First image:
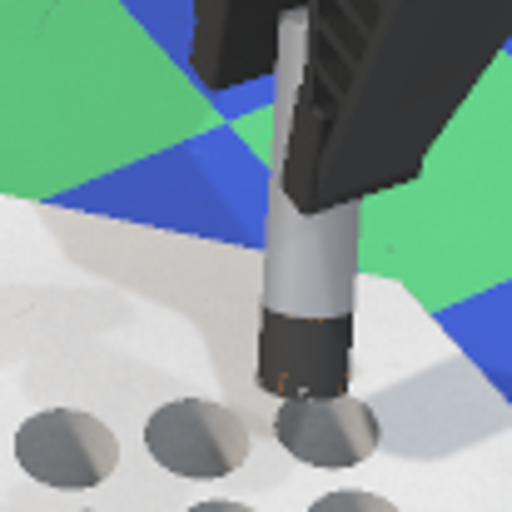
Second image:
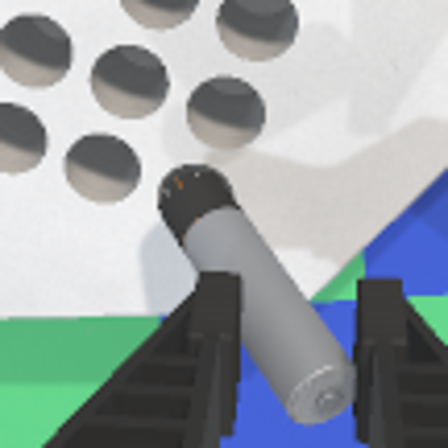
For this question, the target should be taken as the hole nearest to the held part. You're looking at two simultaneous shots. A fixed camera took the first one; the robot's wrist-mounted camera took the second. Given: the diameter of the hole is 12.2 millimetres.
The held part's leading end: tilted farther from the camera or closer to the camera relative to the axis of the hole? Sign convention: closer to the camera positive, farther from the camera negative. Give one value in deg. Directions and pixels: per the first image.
30

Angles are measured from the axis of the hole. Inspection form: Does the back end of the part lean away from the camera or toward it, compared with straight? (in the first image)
The back end leans 30° away from the camera.

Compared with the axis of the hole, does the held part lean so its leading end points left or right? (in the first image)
right

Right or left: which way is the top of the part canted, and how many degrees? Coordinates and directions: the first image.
Left, 7 degrees

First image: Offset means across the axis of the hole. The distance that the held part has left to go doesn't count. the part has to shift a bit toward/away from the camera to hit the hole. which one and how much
away, 2.9 mm

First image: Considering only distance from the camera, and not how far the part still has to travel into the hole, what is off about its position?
It is too close to the camera

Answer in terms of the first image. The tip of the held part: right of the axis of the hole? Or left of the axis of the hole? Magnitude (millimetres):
3.7 mm left

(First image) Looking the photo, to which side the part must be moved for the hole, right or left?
Right
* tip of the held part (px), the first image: [302, 388]
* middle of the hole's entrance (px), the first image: [327, 428]
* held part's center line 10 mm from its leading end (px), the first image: [307, 304]
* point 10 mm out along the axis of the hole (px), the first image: [338, 371]
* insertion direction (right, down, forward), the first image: [-0.03, 0.70, 0.71]
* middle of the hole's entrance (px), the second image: [195, 198]
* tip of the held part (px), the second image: [190, 197]
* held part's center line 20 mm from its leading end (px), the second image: [246, 280]
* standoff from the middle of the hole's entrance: 9.2 mm
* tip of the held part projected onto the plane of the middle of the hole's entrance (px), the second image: [195, 172]
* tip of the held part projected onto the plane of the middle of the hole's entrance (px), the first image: [292, 440]
